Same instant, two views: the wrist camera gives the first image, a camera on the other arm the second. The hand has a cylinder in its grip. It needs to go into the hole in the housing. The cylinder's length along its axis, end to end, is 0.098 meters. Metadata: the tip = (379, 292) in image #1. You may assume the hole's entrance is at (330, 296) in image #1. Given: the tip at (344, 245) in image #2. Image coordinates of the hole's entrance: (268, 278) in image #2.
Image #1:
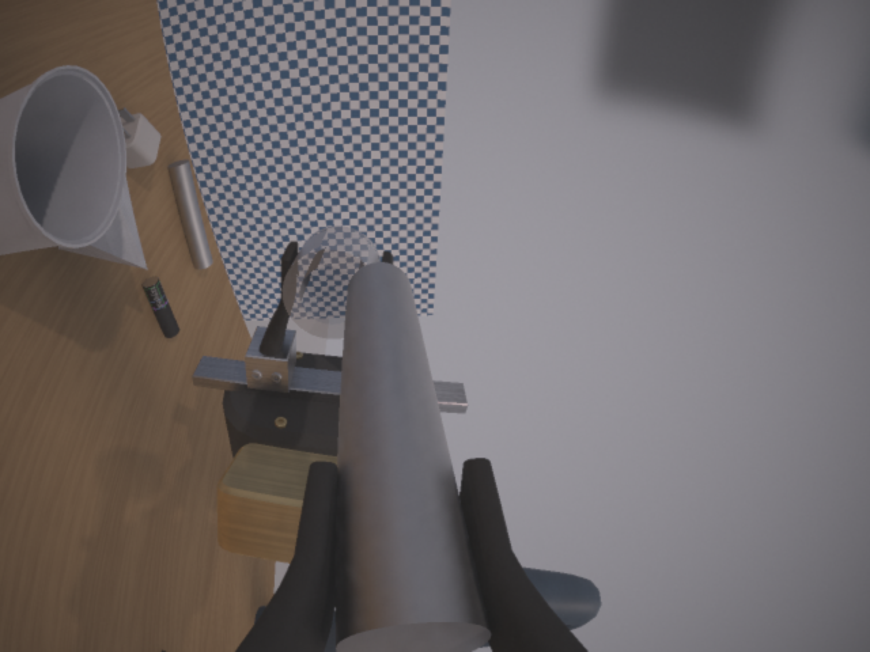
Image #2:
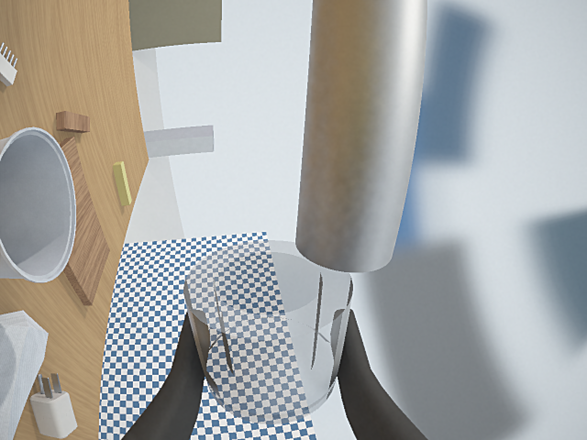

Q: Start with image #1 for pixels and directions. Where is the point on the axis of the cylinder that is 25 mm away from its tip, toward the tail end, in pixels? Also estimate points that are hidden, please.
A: (382, 336)

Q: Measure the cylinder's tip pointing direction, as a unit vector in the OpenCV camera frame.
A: [-0.12, -0.50, 0.86]

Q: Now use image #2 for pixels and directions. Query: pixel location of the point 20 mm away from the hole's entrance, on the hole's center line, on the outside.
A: (265, 168)

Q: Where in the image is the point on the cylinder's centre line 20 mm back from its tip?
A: (359, 141)

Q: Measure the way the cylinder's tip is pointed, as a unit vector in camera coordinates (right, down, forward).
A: [-0.06, 0.91, 0.41]

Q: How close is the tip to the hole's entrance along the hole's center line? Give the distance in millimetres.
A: 3.8 mm

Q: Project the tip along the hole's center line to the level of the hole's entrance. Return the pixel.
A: (342, 261)

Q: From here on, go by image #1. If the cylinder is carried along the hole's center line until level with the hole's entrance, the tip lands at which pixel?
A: (379, 287)

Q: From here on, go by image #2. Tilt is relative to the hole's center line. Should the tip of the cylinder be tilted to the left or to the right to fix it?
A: The tip should be tilted to the right.

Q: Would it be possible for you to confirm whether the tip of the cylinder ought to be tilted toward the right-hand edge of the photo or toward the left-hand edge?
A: It ought to be tilted toward the right-hand edge.

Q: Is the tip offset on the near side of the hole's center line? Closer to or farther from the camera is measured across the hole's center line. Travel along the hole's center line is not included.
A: no

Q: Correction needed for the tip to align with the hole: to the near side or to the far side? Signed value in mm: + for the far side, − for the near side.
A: -7.1
